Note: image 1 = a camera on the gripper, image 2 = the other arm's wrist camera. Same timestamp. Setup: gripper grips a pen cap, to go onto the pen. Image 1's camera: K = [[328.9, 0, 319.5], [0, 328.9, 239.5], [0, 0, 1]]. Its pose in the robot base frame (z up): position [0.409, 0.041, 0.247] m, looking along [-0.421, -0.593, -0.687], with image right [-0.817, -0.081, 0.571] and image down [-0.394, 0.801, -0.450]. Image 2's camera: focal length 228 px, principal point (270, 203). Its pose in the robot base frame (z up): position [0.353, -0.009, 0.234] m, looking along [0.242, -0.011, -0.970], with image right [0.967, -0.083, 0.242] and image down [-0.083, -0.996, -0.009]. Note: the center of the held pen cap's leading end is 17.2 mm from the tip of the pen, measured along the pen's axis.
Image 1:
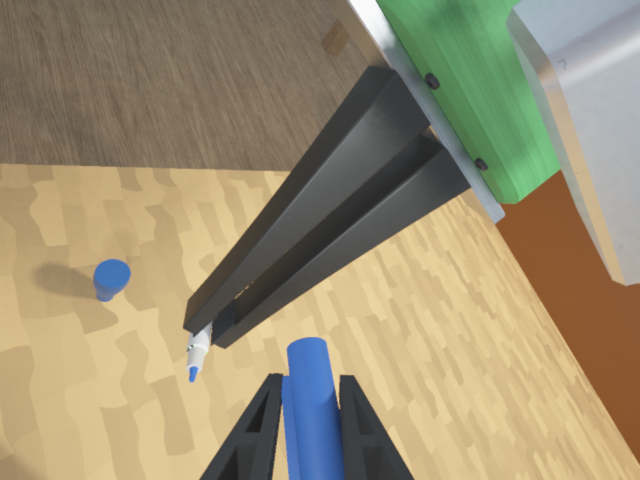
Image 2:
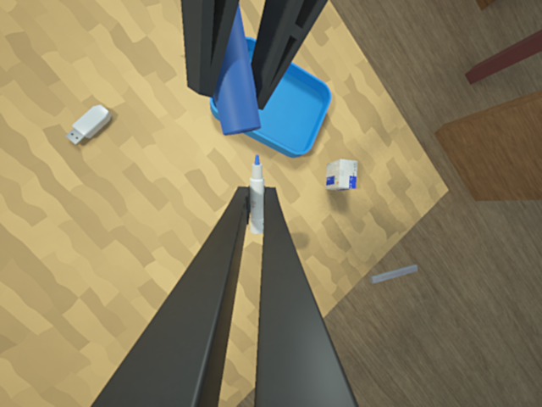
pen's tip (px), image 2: (257, 155)
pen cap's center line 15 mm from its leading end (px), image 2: (230, 74)
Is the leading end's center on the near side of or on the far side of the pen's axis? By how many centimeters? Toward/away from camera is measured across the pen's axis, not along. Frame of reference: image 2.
near side, 5.23 cm
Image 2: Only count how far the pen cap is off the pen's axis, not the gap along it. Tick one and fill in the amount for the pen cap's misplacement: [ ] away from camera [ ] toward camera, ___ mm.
Toward camera, 52.3 mm
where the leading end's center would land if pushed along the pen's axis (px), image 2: (244, 188)
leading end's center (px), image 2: (242, 131)
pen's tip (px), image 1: (191, 380)
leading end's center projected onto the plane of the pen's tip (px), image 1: (300, 301)
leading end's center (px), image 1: (306, 345)
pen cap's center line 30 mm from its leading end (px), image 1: (325, 476)
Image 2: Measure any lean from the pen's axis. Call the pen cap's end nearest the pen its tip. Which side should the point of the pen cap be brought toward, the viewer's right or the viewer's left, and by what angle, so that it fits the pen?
The viewer's left, 11.0°
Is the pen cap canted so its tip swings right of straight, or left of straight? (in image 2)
Right
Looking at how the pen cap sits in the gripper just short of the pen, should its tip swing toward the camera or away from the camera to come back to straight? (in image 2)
Its tip should swing 9.8° away from the camera.
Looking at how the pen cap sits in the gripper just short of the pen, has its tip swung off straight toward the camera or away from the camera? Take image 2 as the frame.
Its tip has swung 9.8° toward the camera.
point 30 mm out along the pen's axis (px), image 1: (174, 475)
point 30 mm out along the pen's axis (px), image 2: (256, 91)
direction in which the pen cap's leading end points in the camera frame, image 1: [-0.17, -0.74, 0.65]
